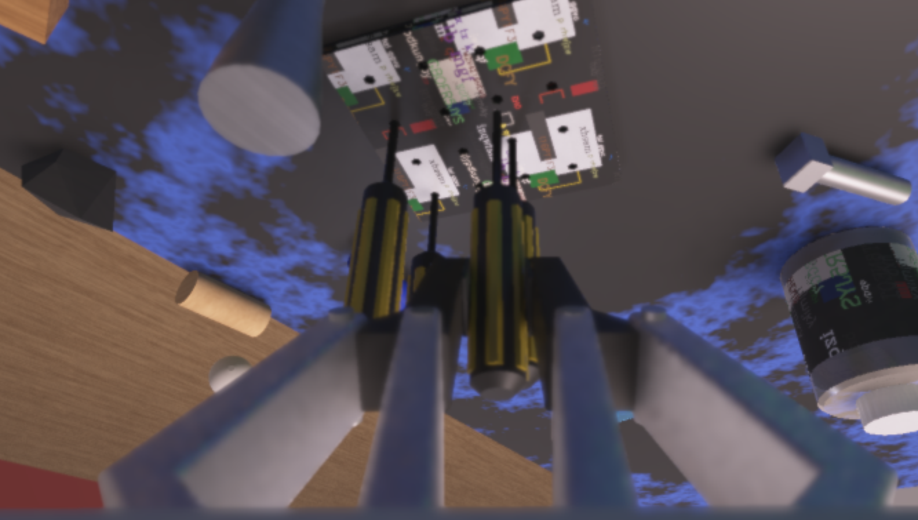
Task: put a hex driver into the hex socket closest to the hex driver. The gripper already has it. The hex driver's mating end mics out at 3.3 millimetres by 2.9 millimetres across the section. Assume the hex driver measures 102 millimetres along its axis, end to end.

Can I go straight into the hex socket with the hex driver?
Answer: Not yet. Turn the hex driver 16 deg counterclockwise, as seen from its back end. Then guide it straight in.
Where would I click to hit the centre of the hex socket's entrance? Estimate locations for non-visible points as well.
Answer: (497, 99)
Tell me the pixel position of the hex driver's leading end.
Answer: (497, 113)
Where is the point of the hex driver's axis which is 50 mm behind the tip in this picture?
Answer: (497, 230)
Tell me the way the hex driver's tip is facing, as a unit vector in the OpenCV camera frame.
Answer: [0.00, -0.85, 0.52]
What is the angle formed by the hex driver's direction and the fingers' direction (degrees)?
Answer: 41 deg
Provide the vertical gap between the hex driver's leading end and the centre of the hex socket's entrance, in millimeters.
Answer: 6.9 mm
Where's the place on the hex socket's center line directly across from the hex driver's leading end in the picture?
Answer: (497, 113)
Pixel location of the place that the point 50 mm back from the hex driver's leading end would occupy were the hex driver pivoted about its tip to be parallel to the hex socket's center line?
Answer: (497, 230)
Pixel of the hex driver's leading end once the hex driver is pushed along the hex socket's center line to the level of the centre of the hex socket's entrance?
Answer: (497, 99)
